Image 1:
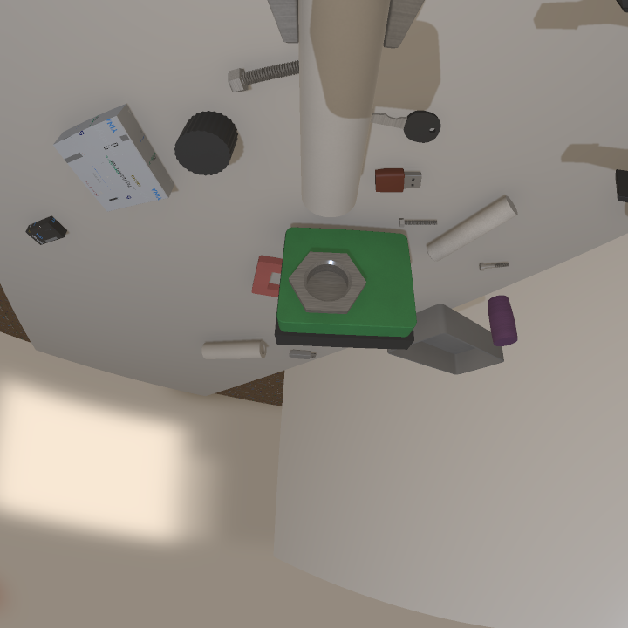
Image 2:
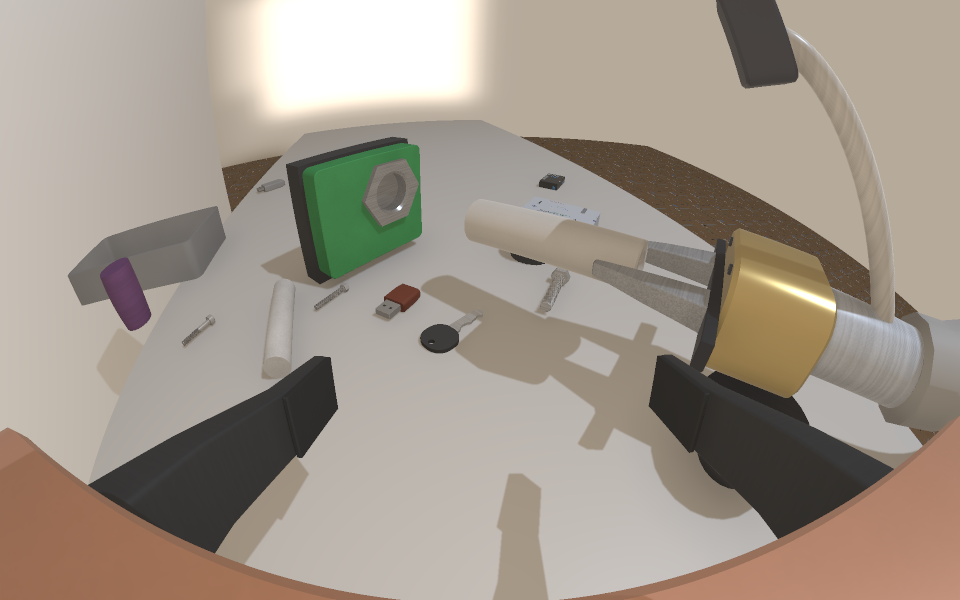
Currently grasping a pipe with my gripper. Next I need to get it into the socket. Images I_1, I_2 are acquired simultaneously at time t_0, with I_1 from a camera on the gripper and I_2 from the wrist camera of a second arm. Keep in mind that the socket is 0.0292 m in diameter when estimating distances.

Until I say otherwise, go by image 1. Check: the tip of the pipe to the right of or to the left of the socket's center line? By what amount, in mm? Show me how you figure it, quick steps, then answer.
Tip at (329, 196), socket at (327, 280)
Gap along the axis ≈ 76.8 mm
Pushed straight in, it lands at (323, 275)
Its miss has a component of 4.5 px to the left
Scale that way ≈ 1.45 px/mm
Offset = 4.5 / 1.45 = 3.1 mm
Final answer: 3.1 mm left

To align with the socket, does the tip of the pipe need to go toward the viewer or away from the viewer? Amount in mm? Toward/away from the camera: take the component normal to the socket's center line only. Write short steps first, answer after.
Image 1: tip at (329, 196), socket at (327, 280)
Image 2: tip at (478, 220), socket at (393, 192)
Let g be the gap along the axis, d the offset away from image 1's camera, and s the offset to the right in image 1
s ≈ -3.1 mm
In image 1 it looks 42.5 mm out along the axis: 0.52 g + 0.86 d + 0.01 s = 42.5
In image 2 it looks 1.7 mm across the axis (down is positive): 0.91 d + 0.42 s = 1.7
Solving: g = 76.3 mm, d = 3.3 mm
Final answer: 3.3 mm toward

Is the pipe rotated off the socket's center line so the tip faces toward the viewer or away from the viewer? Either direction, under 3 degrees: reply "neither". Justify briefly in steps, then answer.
If it were straight, the pipe would be seen about 46° from end-on
It's seen about 42° from end-on
Its tail end leans 46 - 42 = 4° toward the viewer, so its tip points away from the viewer
Final answer: away

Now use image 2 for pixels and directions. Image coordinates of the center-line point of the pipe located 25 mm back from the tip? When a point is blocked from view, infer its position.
(511, 228)

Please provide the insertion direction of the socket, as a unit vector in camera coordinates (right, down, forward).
[-0.80, -0.37, 0.47]

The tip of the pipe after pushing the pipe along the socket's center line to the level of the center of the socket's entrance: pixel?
(396, 195)
